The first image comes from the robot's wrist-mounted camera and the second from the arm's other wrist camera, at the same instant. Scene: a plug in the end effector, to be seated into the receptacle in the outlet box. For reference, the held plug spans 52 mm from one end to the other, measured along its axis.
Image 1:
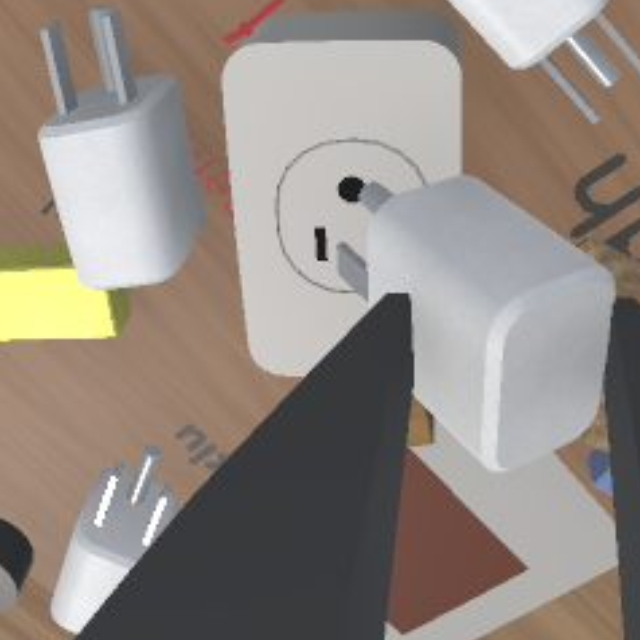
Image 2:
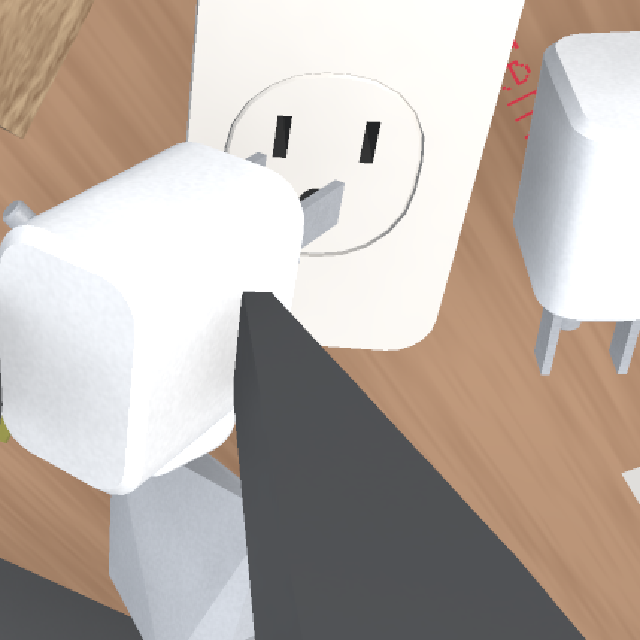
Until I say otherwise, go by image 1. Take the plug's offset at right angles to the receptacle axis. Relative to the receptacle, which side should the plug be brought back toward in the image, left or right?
Left
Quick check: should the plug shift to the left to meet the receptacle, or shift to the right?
It should shift to the left.
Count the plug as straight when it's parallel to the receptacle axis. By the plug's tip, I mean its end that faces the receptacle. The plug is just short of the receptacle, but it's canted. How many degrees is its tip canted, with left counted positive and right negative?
+35°
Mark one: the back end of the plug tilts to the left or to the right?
right
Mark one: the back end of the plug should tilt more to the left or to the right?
left
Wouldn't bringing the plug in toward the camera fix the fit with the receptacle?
No
